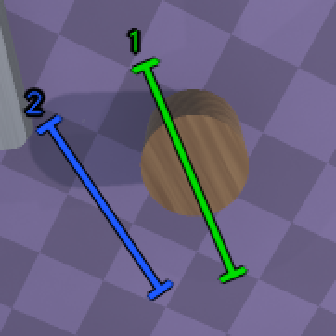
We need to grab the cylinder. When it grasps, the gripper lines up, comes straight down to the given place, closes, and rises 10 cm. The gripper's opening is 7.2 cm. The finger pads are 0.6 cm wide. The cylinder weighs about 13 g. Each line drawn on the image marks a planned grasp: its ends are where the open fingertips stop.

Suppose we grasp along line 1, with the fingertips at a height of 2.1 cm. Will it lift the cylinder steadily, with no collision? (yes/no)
yes
